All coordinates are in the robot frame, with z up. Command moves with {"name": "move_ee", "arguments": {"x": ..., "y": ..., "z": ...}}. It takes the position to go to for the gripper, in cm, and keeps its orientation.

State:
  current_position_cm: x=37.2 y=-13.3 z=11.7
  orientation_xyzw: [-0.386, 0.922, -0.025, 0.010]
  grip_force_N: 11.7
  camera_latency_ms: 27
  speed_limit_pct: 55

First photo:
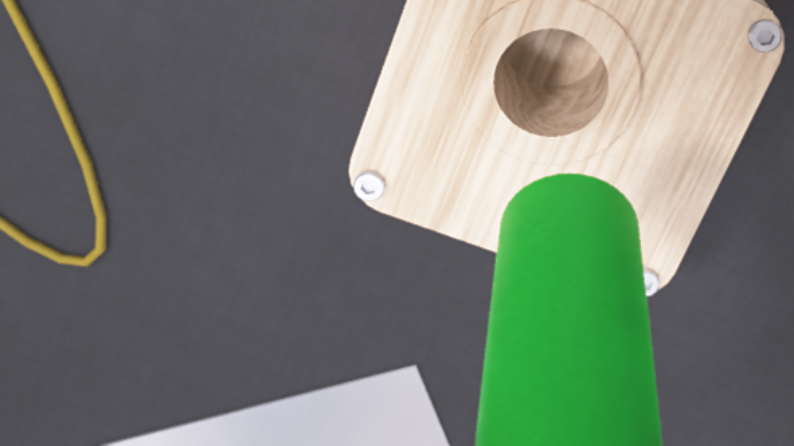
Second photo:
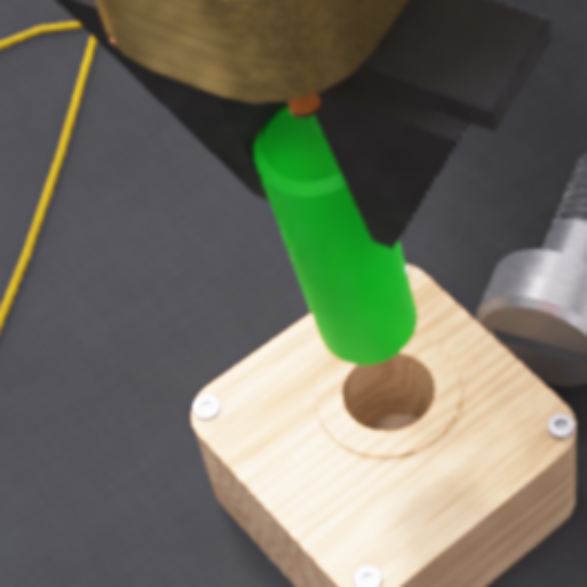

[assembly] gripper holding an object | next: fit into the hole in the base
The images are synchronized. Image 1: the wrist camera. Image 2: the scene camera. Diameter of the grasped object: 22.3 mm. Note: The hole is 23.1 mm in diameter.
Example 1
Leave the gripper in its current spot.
{"name": "move_ee", "arguments": {"x": 37.2, "y": -13.3, "z": 11.7}}
